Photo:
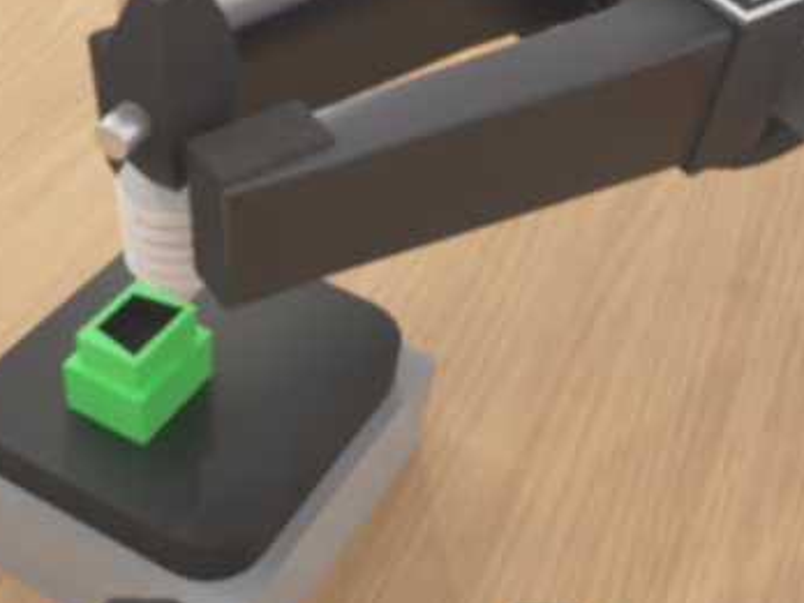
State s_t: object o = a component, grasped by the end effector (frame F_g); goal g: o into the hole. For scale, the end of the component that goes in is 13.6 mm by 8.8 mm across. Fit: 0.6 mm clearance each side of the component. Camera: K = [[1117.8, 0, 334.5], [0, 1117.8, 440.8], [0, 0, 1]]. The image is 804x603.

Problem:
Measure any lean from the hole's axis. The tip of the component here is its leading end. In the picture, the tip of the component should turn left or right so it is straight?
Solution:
left
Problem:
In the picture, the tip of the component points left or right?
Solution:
right
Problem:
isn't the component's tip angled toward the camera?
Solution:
no
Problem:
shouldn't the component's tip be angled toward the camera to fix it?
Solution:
yes
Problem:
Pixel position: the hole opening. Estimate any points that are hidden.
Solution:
(137,321)
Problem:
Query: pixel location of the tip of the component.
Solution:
(186,271)
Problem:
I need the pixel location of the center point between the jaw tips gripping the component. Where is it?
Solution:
(158,173)
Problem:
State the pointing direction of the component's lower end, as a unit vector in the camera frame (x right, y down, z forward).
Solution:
[-0.05, 0.59, 0.80]
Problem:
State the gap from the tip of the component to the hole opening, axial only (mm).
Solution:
11.9
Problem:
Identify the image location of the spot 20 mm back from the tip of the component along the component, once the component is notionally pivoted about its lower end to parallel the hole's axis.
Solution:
(184,173)
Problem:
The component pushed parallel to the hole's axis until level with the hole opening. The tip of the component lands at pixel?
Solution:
(187,322)
